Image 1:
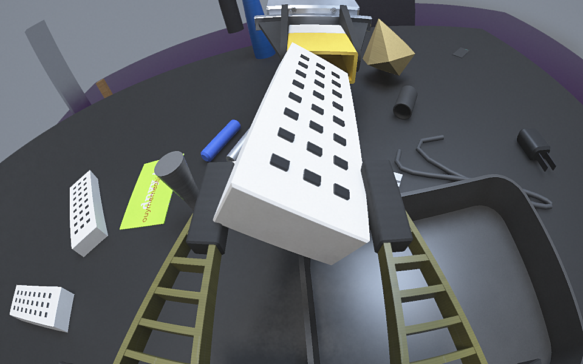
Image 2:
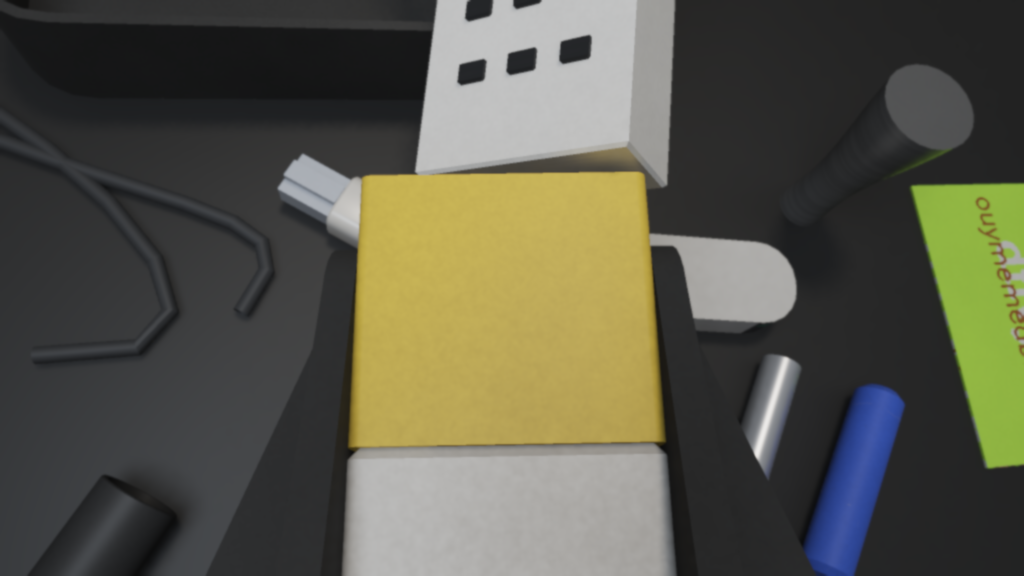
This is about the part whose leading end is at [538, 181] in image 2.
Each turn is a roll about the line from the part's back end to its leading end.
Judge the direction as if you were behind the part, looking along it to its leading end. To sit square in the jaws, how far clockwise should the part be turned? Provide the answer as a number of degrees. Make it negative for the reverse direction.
-30
